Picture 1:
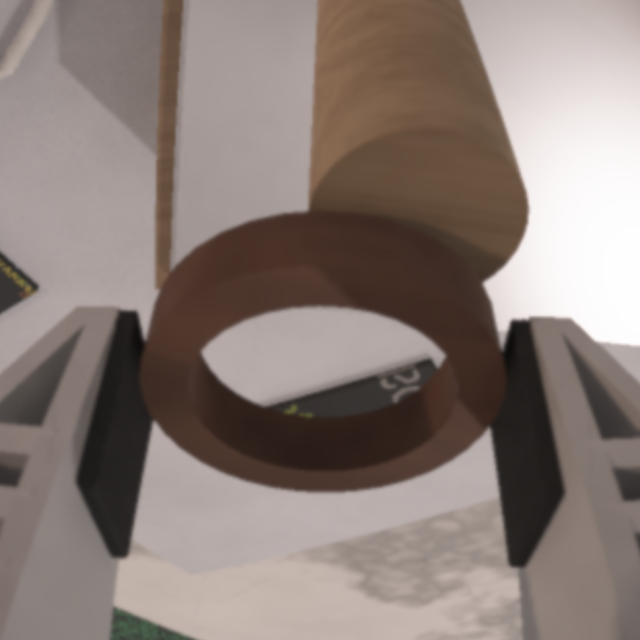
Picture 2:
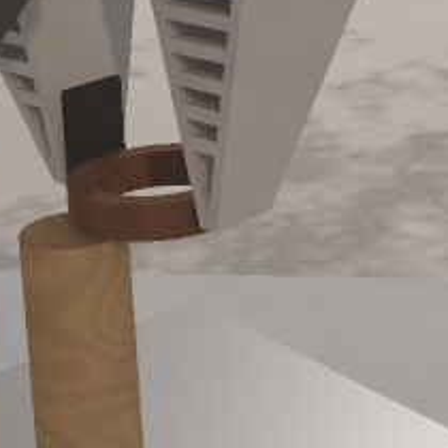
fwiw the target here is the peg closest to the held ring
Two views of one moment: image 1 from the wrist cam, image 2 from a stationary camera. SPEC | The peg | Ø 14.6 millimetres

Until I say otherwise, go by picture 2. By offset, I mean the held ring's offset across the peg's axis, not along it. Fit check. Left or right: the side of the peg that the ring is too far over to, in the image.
Right

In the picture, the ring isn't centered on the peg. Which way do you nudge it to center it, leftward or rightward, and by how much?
Leftward, 12 mm

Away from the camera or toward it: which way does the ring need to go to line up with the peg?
toward

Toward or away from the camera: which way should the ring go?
Toward the camera
